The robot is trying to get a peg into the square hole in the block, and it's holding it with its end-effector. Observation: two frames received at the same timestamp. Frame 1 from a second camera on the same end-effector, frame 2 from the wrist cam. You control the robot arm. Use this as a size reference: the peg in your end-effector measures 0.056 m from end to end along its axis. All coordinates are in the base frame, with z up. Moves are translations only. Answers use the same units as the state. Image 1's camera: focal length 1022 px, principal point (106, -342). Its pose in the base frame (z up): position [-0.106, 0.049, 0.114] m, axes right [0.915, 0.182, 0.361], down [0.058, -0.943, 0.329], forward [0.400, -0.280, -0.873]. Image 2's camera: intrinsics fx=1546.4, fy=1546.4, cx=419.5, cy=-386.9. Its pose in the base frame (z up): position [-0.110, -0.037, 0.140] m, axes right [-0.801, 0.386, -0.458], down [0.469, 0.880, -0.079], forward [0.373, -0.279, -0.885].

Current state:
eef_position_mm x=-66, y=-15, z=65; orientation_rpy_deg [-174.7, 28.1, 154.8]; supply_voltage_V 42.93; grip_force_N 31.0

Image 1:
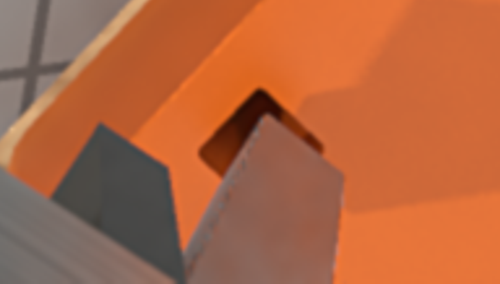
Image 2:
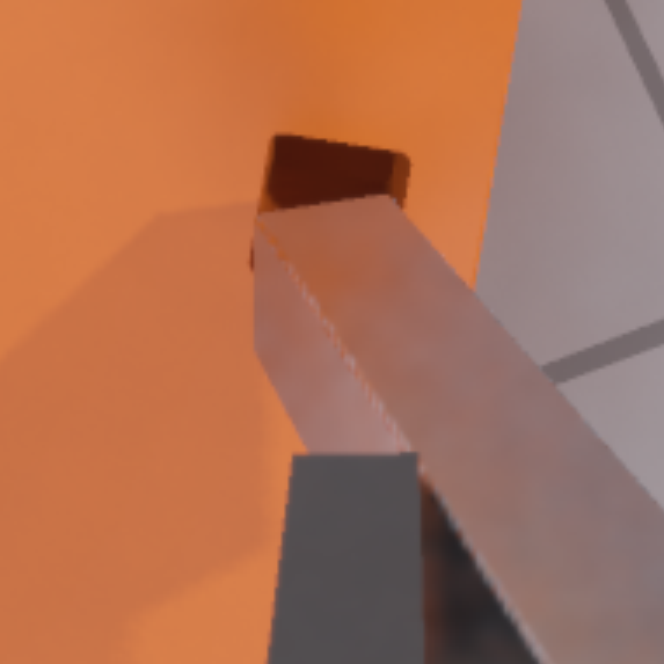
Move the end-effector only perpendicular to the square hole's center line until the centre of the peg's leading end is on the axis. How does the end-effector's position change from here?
x=-1, y=-1, z=0
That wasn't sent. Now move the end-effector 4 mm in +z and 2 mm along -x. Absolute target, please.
x=-68, y=-15, z=69
